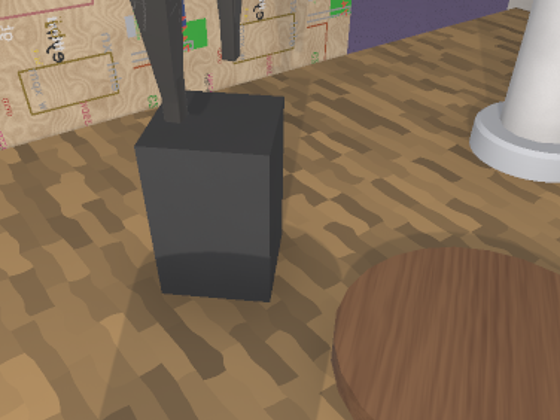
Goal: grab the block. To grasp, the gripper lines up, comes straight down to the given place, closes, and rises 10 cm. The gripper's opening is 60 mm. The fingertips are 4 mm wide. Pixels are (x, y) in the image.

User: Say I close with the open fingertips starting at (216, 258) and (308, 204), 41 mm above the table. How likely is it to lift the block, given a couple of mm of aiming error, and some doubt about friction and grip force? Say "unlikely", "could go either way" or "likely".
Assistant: unlikely
